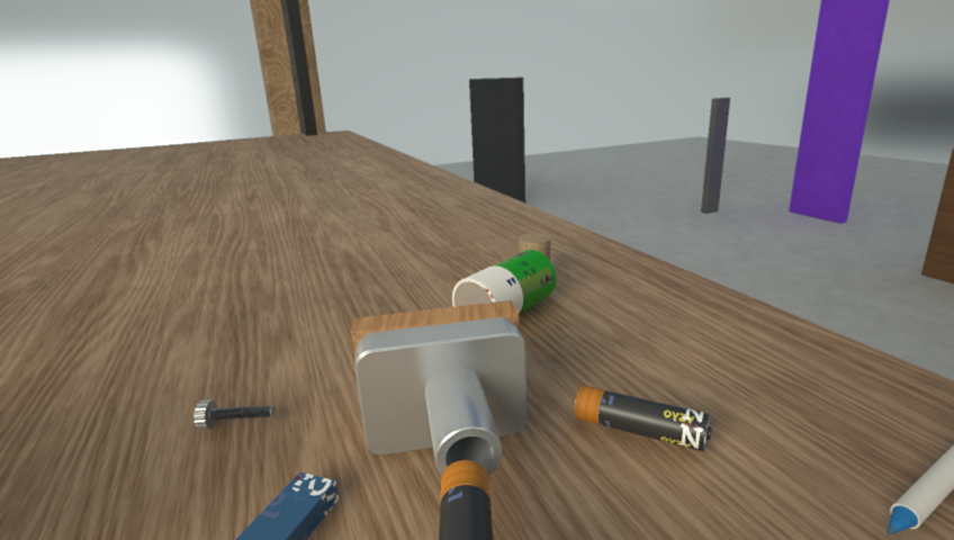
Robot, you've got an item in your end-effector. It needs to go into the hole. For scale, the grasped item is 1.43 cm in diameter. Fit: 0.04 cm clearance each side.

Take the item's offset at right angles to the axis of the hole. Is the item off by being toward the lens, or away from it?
Away from the lens, 1.4 mm.
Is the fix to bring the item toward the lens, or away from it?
Toward the lens, 1.4 mm.
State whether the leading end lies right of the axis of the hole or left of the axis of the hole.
left
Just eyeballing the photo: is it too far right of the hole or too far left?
It's too far left.
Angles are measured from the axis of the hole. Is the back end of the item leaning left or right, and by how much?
Left, 8.3°
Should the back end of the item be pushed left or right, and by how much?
Right, 8.3°
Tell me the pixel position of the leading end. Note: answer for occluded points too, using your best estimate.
(465, 478)
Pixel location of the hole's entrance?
(469, 456)
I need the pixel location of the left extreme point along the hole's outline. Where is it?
(445, 463)
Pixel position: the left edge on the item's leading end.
(441, 482)
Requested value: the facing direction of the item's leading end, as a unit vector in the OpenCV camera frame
[-0.04, -0.34, 0.94]
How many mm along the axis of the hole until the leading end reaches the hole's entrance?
7.2 mm
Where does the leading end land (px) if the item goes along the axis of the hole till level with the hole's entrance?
(461, 462)
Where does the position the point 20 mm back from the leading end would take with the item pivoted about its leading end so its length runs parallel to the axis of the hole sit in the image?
(476, 531)
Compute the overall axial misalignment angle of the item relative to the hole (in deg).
8.3°
